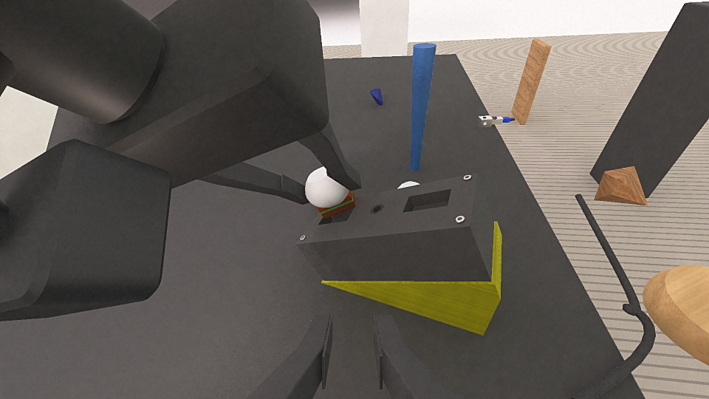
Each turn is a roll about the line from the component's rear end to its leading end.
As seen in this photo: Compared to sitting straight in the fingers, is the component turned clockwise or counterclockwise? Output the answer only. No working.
counterclockwise
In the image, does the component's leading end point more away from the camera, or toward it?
away
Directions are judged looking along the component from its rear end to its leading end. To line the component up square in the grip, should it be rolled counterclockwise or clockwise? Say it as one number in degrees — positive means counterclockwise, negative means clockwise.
-12
